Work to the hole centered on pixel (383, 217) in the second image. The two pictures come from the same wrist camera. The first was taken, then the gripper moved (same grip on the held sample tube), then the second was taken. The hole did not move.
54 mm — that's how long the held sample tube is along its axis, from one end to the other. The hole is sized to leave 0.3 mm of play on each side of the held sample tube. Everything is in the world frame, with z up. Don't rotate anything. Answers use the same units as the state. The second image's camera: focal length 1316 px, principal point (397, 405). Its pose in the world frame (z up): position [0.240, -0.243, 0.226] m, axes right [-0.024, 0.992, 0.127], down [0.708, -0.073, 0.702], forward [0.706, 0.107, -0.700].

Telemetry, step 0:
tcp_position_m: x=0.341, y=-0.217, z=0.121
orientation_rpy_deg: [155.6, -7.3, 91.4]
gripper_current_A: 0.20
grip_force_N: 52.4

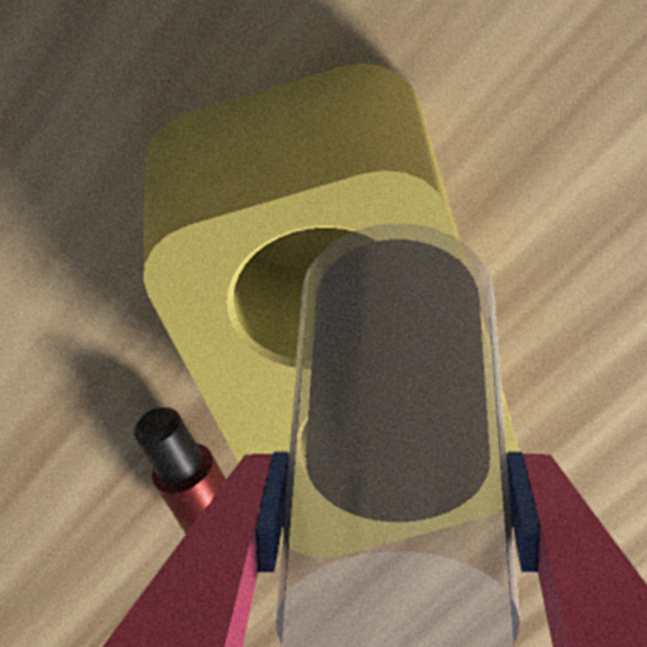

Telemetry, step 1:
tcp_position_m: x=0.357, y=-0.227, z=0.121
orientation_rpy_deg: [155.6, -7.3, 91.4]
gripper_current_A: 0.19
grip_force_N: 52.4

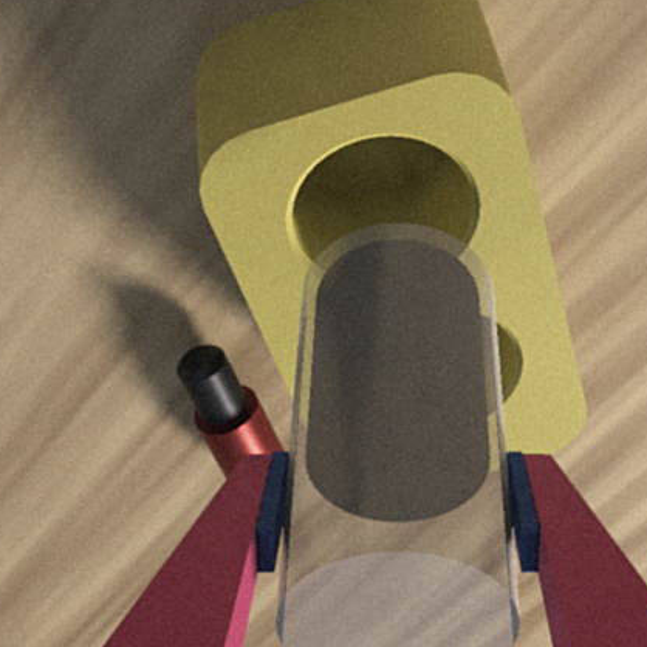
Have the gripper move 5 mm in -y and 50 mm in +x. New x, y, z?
x=0.407, y=-0.232, z=0.121

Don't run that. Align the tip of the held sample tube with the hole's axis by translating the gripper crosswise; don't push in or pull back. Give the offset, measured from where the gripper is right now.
x=0.000, y=0.000, z=0.000
